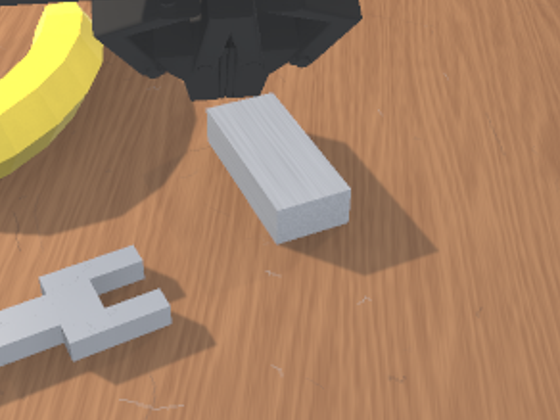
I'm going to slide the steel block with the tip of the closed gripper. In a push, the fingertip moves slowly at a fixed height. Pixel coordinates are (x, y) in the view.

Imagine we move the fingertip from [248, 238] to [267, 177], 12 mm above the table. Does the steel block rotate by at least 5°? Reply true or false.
true
